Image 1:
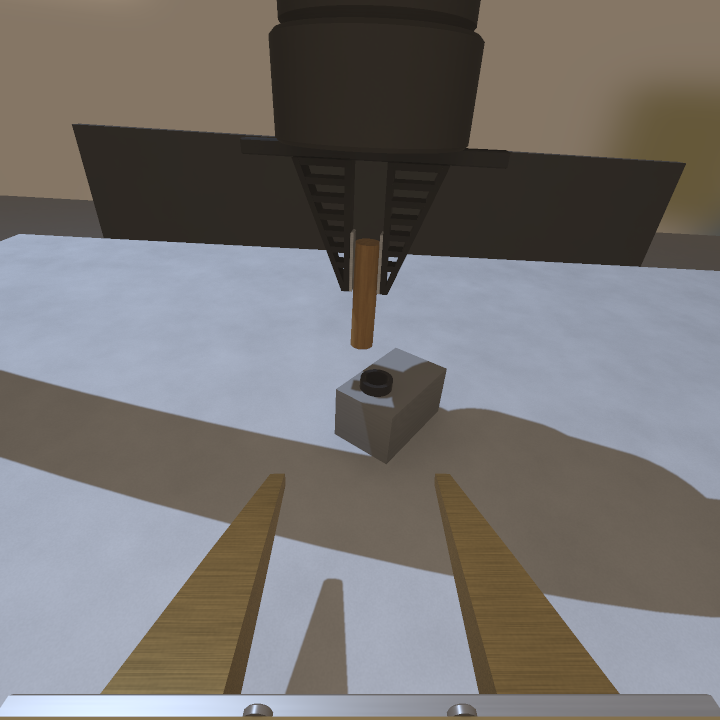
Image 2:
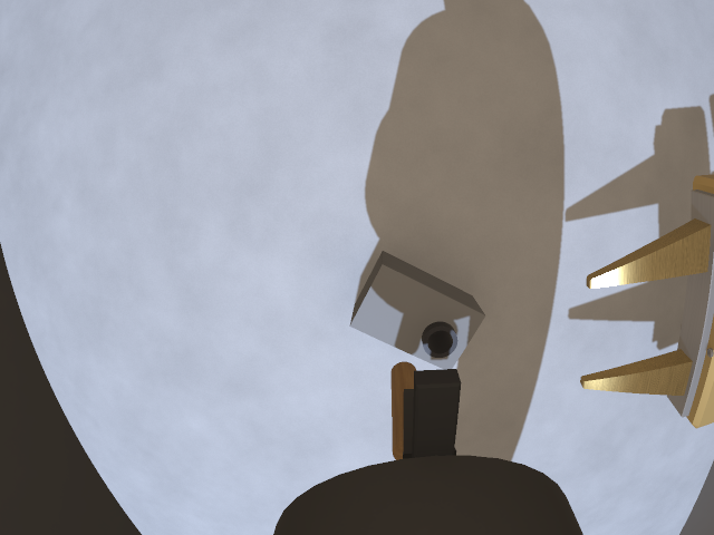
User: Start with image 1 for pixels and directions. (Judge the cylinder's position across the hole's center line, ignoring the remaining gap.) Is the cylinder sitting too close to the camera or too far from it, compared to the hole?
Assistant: Too far

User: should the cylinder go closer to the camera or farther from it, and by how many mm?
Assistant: closer to the camera, 18.6 mm

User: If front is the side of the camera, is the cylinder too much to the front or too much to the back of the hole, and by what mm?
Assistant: Too much to the back, 18.6 mm.

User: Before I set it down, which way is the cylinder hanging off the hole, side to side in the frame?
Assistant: Left

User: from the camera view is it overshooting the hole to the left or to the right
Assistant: to the left

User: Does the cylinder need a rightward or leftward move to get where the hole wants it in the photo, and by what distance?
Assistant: Rightward, 9.4 mm
